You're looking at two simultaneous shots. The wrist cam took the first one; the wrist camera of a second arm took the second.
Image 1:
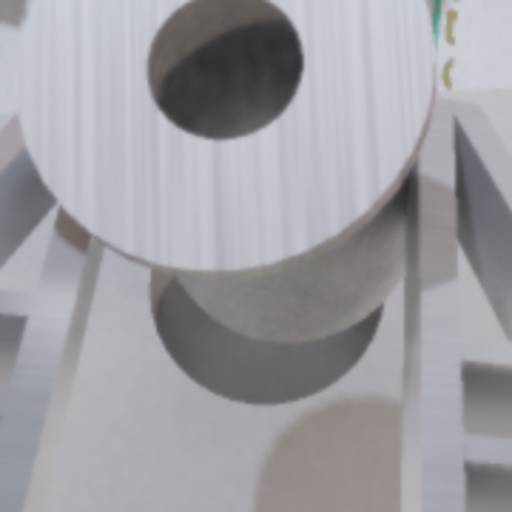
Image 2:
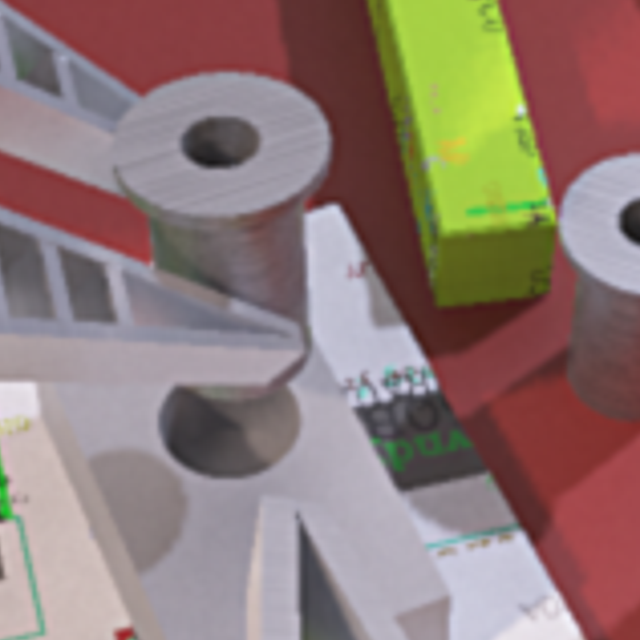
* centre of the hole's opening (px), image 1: x=268, y=286
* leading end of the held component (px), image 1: x=293, y=216
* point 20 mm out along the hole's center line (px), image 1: x=265, y=216
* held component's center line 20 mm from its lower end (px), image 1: x=251, y=123
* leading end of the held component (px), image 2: x=237, y=345
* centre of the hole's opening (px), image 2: x=229, y=420
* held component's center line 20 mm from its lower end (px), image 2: x=226, y=215
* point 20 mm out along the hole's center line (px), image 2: x=223, y=316
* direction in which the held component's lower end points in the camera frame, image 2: [0.02, 0.72, 0.70]
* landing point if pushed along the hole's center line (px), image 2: x=242, y=429
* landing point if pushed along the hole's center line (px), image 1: x=293, y=273
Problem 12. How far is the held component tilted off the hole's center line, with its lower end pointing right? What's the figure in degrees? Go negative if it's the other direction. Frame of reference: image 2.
1
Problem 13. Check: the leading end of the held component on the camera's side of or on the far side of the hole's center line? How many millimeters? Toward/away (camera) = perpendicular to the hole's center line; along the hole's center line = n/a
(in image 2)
1.4 mm to the camera's side
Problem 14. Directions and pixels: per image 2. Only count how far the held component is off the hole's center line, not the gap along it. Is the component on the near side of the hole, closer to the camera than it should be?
Yes
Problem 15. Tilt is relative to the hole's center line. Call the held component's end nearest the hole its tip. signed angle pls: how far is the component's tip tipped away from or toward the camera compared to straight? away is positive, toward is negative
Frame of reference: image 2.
-7°
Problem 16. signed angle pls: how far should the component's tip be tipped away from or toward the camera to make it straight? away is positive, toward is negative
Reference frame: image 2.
+7°
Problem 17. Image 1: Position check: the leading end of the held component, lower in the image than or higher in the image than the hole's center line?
higher
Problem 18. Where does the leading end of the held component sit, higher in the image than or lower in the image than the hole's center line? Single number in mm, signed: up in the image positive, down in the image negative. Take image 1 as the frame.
1.0
